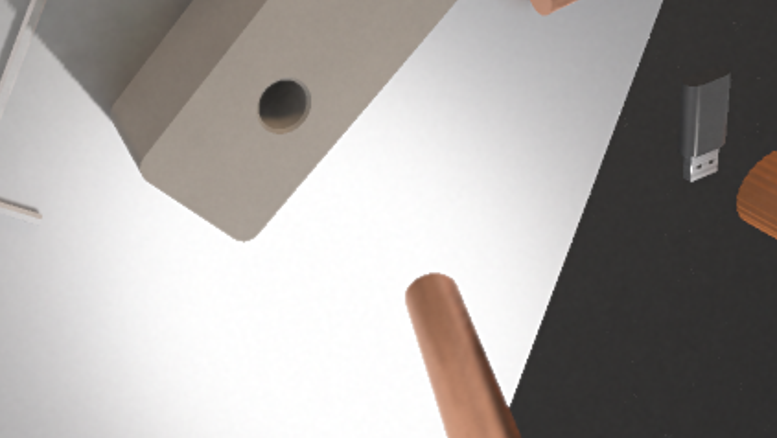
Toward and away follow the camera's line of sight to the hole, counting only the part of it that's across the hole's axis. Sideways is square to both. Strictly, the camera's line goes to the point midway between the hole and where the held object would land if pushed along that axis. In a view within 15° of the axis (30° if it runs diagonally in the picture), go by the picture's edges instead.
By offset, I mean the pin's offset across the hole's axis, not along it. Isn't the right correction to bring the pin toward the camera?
Yes

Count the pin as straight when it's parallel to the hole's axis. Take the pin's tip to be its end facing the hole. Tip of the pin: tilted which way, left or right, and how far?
13° to the right

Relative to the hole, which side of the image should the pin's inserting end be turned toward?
Left

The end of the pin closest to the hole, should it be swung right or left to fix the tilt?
It should be swung left.
